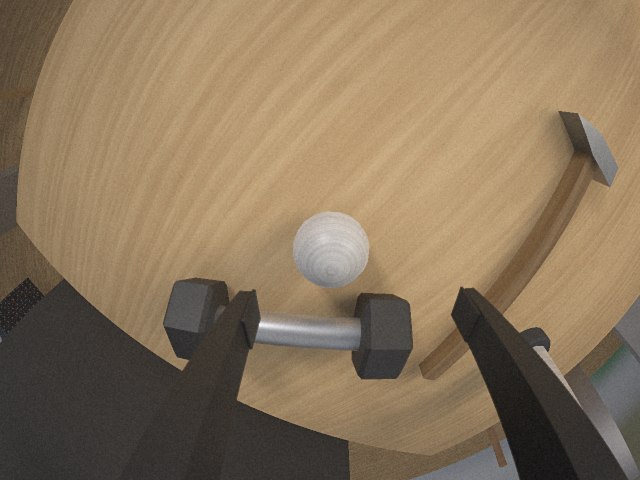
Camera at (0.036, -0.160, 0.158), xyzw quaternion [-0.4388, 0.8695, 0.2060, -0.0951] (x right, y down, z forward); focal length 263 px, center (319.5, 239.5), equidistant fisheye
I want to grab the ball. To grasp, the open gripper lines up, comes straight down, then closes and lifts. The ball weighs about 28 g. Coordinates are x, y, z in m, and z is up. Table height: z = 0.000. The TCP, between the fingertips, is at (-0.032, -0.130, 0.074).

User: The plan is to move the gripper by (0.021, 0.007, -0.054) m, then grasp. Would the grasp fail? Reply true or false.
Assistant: false

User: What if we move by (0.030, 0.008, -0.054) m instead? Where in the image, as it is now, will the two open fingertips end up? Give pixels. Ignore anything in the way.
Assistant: (234, 216) and (385, 216)

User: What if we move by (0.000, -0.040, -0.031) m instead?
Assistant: (333, 224) and (490, 226)

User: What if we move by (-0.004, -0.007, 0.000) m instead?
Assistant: (276, 302) and (470, 297)

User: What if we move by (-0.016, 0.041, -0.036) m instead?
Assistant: (242, 311) and (383, 313)

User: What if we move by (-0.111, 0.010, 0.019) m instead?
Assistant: (370, 433) and (488, 412)

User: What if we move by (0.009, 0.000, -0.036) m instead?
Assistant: (261, 249) and (423, 250)

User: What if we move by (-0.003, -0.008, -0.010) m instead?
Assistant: (279, 286) and (462, 282)

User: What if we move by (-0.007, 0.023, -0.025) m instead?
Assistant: (248, 301) and (406, 301)
